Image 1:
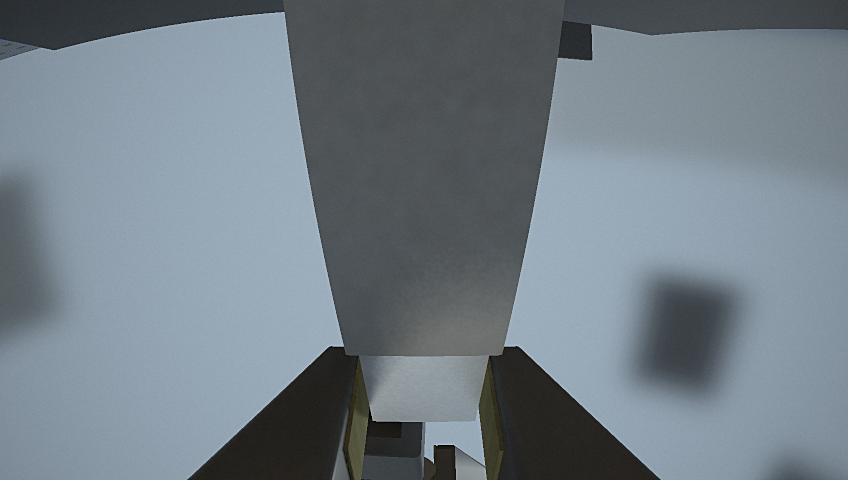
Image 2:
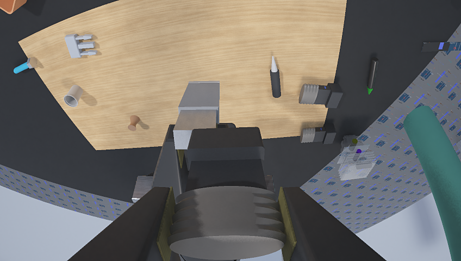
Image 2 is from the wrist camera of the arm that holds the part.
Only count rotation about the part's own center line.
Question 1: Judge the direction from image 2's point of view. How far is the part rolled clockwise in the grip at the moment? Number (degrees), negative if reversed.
-2
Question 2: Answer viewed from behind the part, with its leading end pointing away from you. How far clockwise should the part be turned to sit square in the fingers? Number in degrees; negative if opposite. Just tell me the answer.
+2
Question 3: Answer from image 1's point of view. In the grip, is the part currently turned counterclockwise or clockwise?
clockwise
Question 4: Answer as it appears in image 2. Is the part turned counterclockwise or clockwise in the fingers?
counterclockwise
